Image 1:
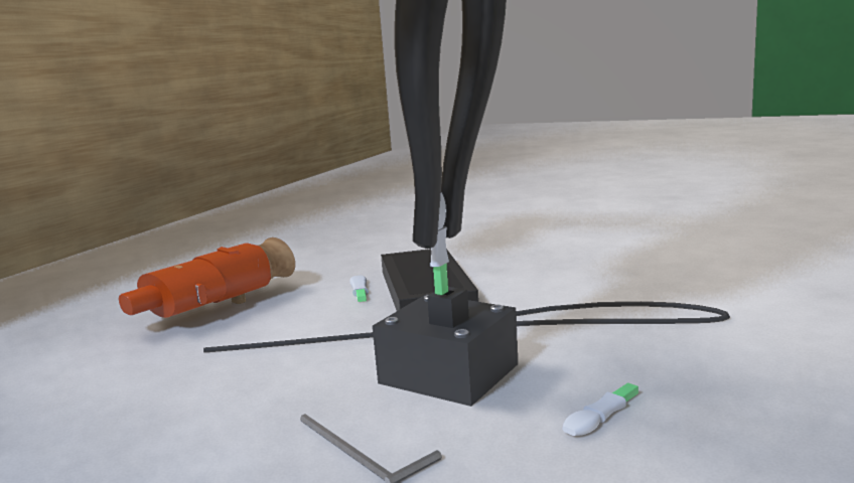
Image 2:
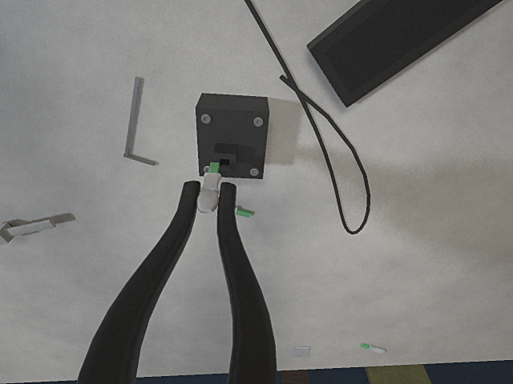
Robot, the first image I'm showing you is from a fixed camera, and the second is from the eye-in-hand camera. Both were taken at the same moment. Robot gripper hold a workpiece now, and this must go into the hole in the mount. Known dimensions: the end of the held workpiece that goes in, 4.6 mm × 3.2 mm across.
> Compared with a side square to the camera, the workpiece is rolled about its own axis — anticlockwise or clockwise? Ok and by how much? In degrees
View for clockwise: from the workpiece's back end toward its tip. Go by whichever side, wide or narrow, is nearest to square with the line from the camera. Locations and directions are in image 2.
Can't tell exactly from this view: somewhere between 10° clockwise and 23° anticlockwise. I'd look again from closer, or from another side.
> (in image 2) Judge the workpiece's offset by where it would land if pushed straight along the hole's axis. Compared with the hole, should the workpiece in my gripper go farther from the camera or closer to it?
It should go closer to the camera.
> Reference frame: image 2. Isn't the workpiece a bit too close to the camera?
No
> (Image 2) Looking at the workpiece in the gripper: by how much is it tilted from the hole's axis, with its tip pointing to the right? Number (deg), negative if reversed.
0
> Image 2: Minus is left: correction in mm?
4.9 mm
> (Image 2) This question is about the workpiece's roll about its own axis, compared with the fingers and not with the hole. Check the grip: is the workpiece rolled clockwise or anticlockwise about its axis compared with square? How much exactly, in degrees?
Unclear from this view: probably between 17° clockwise and 11° anticlockwise. I'd look again from closer, or from another side.
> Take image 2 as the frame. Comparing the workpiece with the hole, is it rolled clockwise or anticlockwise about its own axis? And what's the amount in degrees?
Hard to tell from this view: somewhere between 21° clockwise and 7° anticlockwise. A closer look or another angle would help.
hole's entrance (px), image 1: (447, 292)
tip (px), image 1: (441, 292)
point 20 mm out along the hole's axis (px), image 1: (443, 241)
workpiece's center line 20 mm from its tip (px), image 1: (438, 240)
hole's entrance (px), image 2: (224, 162)
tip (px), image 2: (214, 164)
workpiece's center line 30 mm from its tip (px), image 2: (208, 199)
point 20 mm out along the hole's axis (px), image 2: (221, 183)
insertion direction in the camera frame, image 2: [-0.01, -0.59, 0.81]
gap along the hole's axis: 1.8 mm
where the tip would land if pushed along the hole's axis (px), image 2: (215, 163)
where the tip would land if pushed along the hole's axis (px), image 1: (442, 297)
